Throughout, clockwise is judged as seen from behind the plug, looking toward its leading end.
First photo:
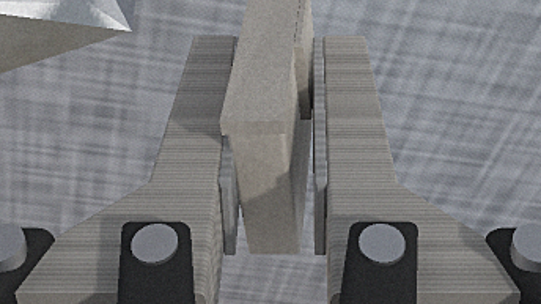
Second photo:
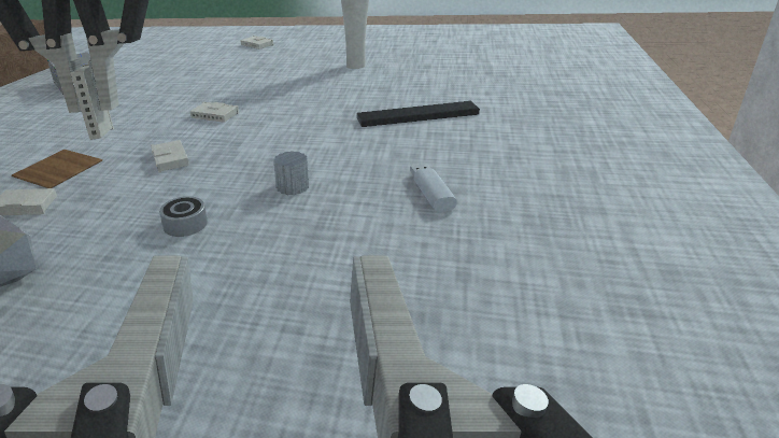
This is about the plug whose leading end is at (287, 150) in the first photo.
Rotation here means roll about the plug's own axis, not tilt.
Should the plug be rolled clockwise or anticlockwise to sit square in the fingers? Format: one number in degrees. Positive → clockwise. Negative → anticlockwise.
-4
